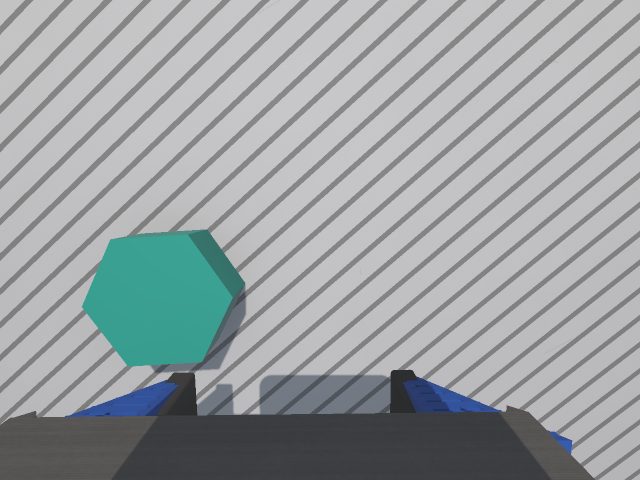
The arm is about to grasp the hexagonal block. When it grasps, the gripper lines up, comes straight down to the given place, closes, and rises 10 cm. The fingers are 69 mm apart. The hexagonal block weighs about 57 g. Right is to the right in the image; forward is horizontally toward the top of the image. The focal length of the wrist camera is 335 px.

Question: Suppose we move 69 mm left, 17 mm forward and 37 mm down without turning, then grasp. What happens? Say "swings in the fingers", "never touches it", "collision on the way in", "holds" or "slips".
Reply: collision on the way in

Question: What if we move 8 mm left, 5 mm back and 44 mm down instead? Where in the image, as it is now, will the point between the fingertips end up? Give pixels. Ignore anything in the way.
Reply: (284, 351)

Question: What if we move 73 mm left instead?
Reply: (89, 395)

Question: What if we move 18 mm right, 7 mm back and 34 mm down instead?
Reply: (339, 365)
